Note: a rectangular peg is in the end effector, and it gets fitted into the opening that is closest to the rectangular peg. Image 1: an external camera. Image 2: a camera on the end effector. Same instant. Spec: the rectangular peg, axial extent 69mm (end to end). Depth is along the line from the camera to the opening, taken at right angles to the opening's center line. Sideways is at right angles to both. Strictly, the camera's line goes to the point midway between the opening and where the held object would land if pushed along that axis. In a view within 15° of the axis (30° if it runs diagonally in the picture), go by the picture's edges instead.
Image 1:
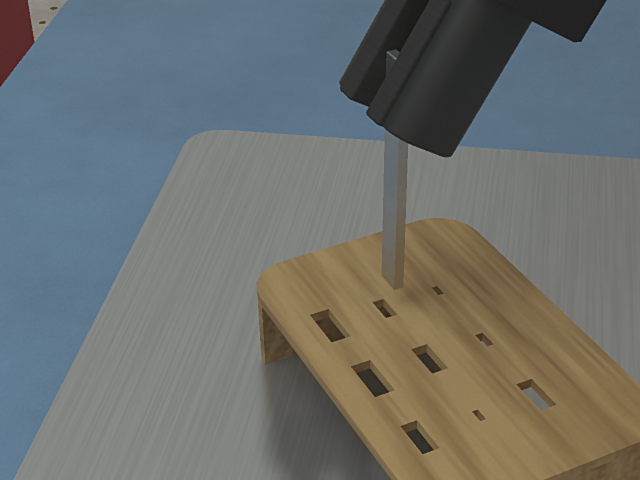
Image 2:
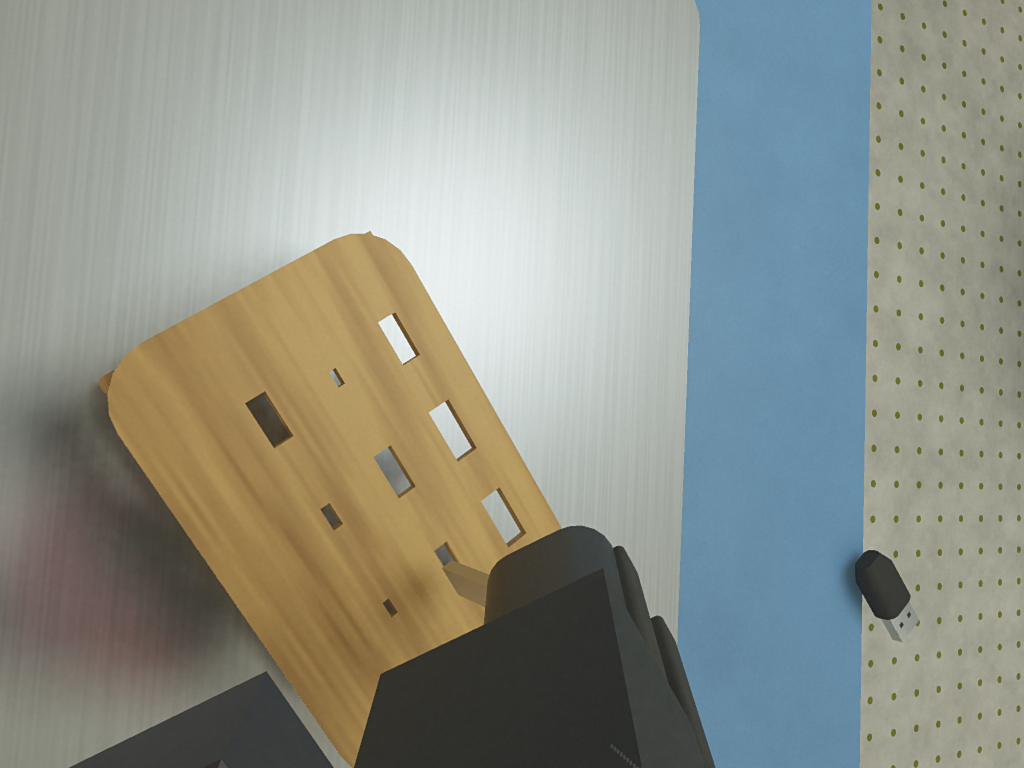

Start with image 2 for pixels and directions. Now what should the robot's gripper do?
Shift the rectangular peg 3.0 mm up in the image and 0.8 mm away from the camera. Then slide it straight in.
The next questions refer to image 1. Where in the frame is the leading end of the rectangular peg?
(392, 282)
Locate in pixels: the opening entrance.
(384, 307)
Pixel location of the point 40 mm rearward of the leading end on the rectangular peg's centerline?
(395, 158)
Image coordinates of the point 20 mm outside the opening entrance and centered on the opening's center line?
(385, 248)
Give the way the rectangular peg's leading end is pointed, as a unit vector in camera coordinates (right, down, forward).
[0.01, 0.82, 0.57]
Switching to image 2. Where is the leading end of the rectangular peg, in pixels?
(454, 577)
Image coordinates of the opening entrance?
(449, 560)
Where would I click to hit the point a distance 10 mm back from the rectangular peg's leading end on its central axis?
(473, 585)
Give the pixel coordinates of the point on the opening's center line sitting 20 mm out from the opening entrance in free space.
(488, 575)
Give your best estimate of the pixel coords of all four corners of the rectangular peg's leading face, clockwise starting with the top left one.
(441, 567), (451, 560), (467, 586), (457, 594)
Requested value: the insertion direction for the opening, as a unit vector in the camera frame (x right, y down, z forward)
[-0.47, 0.04, 0.88]
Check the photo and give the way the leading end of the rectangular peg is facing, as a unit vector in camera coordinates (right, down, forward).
[-0.46, 0.04, 0.89]
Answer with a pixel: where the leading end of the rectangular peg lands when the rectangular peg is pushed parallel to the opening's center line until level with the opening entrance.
(441, 572)
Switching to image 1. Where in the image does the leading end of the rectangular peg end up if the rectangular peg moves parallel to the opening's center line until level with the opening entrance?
(392, 302)
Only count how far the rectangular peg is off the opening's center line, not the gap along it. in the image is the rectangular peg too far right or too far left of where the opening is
too far right
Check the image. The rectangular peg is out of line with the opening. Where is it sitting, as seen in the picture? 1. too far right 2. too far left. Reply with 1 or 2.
1
